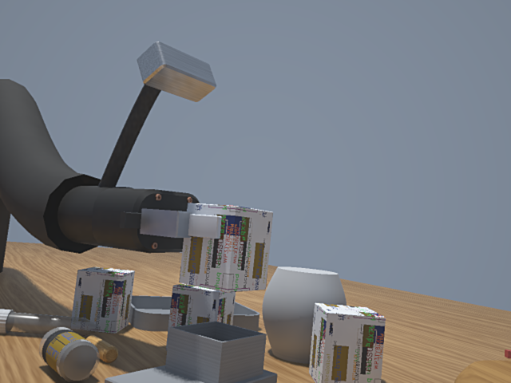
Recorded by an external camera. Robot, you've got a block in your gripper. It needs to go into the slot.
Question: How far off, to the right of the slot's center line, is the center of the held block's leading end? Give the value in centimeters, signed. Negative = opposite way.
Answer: 0.0
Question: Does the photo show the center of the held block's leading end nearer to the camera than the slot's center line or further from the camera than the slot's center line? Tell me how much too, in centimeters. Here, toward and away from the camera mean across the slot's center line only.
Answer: Unclear from this view: probably between 1.1 cm nearer and 0.4 cm further. A closer look or another angle would help.
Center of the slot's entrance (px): (218, 330)
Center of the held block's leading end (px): (222, 286)
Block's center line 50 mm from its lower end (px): (230, 216)
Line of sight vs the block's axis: 83°
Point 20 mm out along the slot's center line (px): (221, 301)
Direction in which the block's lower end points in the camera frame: [-0.10, 0.99, -0.09]
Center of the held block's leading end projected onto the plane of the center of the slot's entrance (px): (218, 330)
